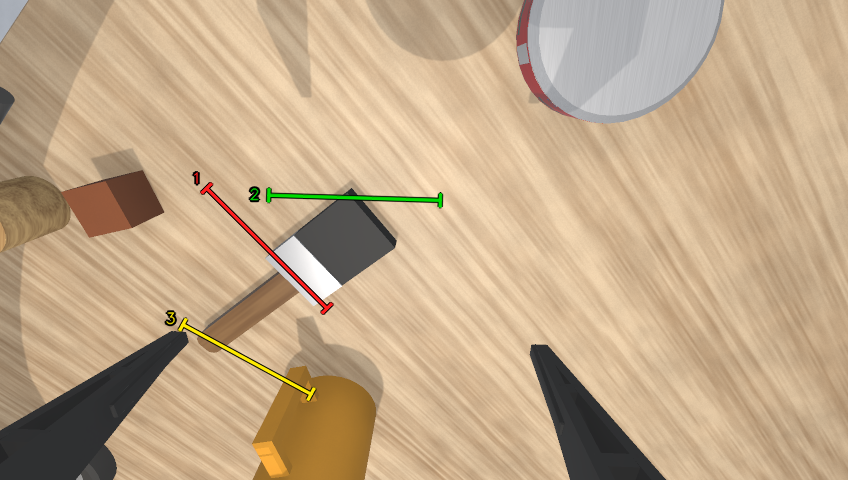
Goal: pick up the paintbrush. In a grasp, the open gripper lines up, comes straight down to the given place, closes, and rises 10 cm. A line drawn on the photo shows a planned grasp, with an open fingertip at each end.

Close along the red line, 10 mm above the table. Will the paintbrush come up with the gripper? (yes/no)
yes
